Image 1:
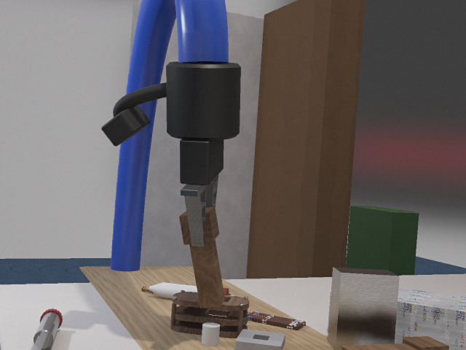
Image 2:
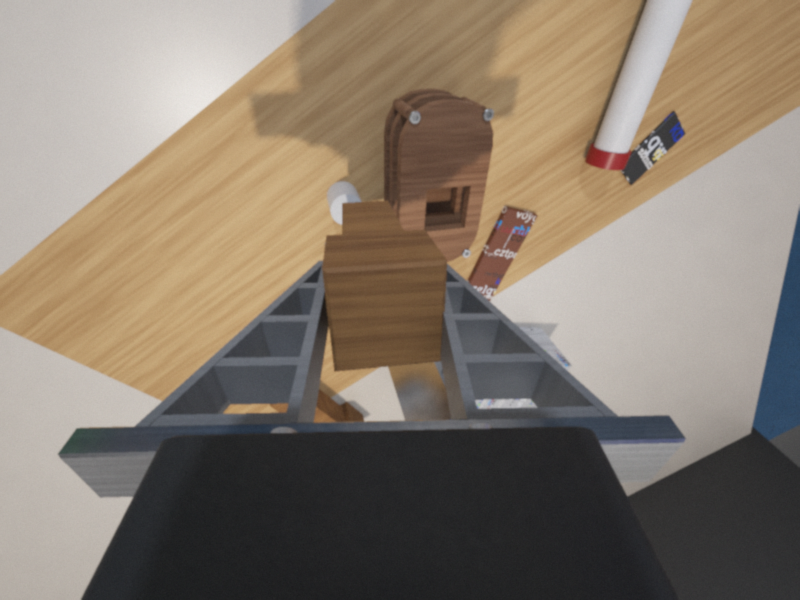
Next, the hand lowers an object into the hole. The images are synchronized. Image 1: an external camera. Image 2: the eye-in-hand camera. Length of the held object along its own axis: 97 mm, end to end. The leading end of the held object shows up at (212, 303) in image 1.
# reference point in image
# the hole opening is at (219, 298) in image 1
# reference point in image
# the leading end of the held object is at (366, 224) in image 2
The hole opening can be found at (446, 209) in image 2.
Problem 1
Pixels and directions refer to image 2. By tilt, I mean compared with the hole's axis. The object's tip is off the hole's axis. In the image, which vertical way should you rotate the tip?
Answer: Up
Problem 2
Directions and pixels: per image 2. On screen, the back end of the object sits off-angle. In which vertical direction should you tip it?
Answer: Down
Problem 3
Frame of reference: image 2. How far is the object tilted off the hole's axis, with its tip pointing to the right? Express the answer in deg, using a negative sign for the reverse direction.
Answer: 7
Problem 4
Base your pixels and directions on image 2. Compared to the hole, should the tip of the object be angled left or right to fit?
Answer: Left.
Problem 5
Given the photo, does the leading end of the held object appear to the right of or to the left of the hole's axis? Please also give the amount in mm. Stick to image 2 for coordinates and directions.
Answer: 44 mm left
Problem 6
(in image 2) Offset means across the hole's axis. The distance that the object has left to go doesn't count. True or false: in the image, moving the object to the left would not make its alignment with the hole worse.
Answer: False
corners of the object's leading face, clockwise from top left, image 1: (204, 300), (225, 298), (221, 306), (200, 308)
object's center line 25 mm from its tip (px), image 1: (208, 280)
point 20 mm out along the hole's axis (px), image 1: (220, 280)
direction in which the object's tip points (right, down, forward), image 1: [0.16, 0.98, 0.11]
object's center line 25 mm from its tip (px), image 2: (369, 239)
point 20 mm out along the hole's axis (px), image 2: (461, 226)
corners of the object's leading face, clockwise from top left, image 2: (342, 202), (387, 200), (389, 244), (345, 246)
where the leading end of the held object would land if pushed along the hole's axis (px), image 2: (364, 220)
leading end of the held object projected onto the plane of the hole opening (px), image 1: (212, 307)
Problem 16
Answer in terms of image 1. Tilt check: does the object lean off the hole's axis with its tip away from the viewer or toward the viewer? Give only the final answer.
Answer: away
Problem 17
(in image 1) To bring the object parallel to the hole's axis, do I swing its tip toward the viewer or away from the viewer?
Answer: toward
